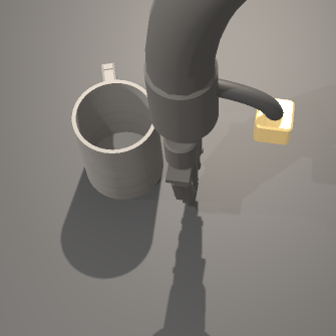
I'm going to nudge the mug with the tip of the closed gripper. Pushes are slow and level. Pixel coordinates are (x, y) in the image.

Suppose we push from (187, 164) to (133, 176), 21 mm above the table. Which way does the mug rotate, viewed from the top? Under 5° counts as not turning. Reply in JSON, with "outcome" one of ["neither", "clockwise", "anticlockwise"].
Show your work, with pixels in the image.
In the image, it goes mostly left.
The center of mass is at (119, 138). Projected to the push's height, it's at (121, 148).
The push's line passes below the center of mass.
Pushing left, below the center of mass, turns it clockwise.
Answer: {"outcome": "clockwise"}
